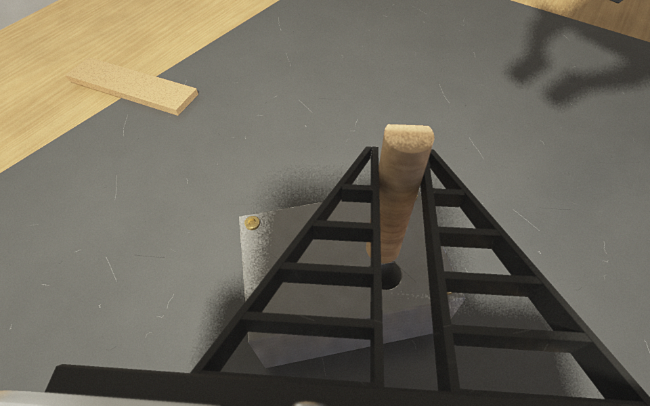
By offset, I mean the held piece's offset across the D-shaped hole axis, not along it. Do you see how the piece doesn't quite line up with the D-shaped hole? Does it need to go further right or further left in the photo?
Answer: It needs to go further right.
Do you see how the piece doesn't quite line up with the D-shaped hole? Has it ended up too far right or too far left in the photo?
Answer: It's ended up too far left.
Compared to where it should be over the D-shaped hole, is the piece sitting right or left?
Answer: left
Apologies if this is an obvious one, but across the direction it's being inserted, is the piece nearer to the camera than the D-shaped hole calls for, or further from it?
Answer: nearer
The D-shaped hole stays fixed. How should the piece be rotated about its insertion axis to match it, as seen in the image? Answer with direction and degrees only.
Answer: counterclockwise 15 degrees
